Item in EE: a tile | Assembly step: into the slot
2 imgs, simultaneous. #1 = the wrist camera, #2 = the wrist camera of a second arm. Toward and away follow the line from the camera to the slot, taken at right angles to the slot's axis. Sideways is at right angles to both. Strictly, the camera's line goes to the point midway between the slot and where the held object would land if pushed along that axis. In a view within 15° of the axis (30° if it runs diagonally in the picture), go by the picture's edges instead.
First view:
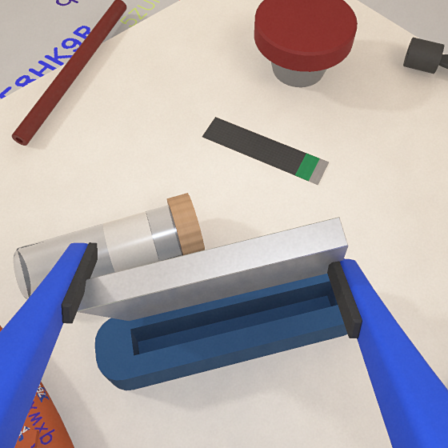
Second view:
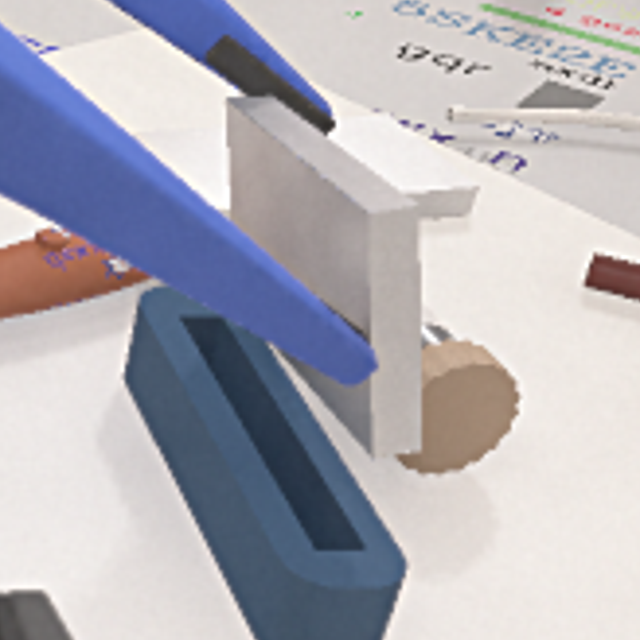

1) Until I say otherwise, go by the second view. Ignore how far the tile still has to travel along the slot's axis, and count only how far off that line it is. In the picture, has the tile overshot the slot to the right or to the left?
It has overshot to the right.
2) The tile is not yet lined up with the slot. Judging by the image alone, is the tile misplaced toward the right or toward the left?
Toward the right
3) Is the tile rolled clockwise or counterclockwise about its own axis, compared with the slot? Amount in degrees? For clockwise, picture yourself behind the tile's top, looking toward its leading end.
3 deg clockwise
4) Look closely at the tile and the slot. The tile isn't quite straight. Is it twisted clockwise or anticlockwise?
clockwise
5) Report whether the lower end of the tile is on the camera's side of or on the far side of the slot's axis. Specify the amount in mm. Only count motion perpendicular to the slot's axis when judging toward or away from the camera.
4 mm to the far side
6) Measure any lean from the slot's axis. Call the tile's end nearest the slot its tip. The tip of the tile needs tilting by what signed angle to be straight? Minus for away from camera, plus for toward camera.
-5°
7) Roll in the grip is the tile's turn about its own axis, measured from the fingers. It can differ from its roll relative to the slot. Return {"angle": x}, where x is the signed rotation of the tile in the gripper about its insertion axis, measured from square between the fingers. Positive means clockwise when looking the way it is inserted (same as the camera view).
{"angle": -15}
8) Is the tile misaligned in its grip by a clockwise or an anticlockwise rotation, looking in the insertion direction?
Anticlockwise
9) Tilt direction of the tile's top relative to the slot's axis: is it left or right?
left
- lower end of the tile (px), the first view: [230, 284]
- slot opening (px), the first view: [238, 316]
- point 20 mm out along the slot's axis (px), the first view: [239, 294]
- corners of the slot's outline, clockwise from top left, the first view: [130, 329], [334, 279], [343, 303], [133, 355]
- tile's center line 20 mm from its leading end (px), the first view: [219, 275]
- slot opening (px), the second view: [264, 422]
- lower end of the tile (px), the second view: [318, 370]
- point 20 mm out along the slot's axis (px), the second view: [292, 316]
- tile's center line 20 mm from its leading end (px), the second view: [314, 252]
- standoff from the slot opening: 9 mm
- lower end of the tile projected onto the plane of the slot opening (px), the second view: [304, 419]
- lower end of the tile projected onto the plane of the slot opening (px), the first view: [230, 295]
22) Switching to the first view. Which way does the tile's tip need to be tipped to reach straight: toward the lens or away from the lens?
Toward the lens, by 13°.
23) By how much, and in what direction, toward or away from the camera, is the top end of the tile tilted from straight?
13° toward the camera
